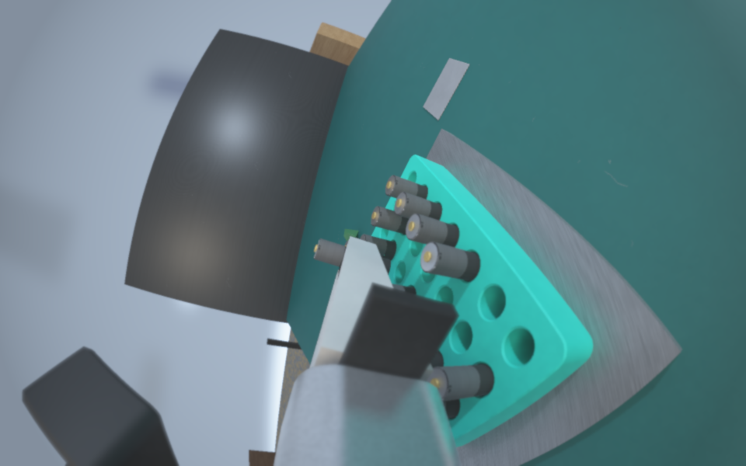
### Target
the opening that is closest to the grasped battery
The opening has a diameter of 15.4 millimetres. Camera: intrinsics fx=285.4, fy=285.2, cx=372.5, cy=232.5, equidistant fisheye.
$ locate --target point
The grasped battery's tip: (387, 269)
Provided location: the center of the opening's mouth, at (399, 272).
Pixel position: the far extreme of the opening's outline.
(394, 271)
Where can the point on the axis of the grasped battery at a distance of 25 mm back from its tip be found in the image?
(352, 259)
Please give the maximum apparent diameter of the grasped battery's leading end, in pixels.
21
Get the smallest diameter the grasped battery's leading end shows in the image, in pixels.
6
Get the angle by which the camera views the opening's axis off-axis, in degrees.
61
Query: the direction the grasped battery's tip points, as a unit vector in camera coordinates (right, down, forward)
[0.93, 0.30, 0.20]
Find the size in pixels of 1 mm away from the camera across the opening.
0.7
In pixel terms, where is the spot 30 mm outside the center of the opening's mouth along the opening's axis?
(360, 264)
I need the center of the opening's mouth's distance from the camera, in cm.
20.1 cm
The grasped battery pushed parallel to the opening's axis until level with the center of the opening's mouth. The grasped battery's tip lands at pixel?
(399, 272)
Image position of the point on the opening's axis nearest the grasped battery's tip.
(387, 269)
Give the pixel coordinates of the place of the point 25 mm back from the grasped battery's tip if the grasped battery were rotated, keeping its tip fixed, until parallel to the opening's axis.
(353, 262)
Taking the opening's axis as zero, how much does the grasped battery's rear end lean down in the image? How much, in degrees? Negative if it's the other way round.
-5
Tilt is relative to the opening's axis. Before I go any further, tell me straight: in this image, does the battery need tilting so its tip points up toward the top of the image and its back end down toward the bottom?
Yes
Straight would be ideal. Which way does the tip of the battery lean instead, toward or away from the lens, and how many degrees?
Toward the lens, 10°
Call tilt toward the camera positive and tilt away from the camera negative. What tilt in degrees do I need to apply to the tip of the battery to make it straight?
-10°
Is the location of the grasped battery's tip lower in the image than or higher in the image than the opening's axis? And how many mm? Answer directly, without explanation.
0.1 mm lower
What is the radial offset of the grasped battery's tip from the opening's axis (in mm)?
0.2
